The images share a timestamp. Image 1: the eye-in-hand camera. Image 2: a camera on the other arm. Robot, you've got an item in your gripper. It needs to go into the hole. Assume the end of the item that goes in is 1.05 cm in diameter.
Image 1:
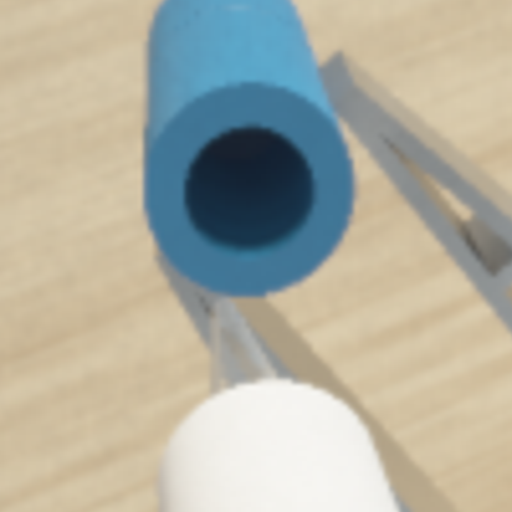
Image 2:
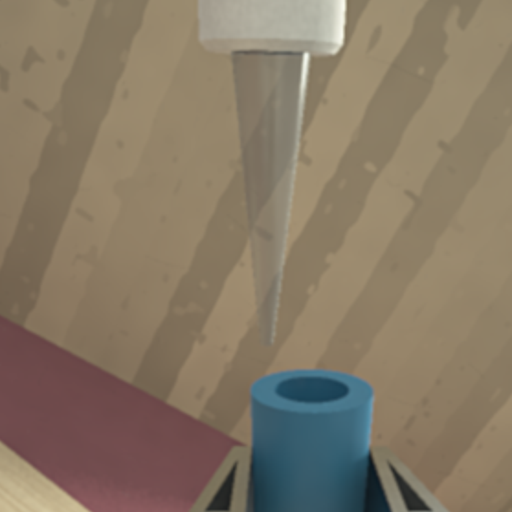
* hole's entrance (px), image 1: [249, 193]
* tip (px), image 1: [223, 307]
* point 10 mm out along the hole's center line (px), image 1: [253, 221]
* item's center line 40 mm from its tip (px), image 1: [266, 481]
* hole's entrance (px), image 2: [311, 389]
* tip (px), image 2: [266, 344]
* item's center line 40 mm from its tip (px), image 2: [270, 51]
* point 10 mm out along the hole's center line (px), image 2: [313, 335]
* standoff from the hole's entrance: 9.8 mm
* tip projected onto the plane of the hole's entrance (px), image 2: [266, 398]
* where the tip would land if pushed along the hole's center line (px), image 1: [220, 277]
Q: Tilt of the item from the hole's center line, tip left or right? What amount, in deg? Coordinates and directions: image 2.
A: left, 1.5°
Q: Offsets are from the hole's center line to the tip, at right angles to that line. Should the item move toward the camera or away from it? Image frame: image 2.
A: away
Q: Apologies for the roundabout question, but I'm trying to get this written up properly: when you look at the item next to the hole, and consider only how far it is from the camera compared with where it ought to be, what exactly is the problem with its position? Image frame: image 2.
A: It's too close to the camera
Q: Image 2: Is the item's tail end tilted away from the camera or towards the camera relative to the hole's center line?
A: towards
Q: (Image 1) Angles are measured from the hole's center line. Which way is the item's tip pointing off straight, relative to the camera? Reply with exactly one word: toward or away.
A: toward
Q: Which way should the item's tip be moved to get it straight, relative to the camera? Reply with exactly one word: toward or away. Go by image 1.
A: away
